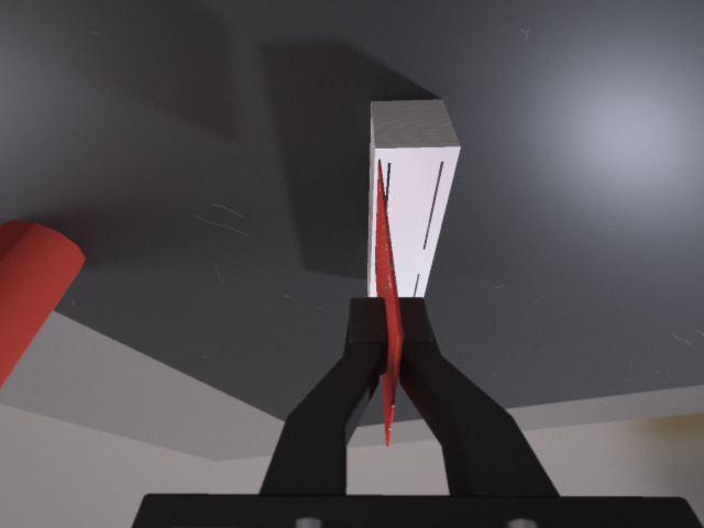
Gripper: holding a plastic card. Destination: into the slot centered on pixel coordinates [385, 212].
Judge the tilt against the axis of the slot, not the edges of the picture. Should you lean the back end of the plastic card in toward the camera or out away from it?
away
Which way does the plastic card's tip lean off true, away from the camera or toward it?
Away
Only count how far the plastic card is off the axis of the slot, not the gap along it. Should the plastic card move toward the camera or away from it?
away
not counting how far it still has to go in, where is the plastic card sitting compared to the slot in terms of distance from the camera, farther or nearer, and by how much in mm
nearer, 9 mm
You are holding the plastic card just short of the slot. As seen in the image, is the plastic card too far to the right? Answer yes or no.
No
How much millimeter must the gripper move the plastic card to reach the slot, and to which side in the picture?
4 mm to the right
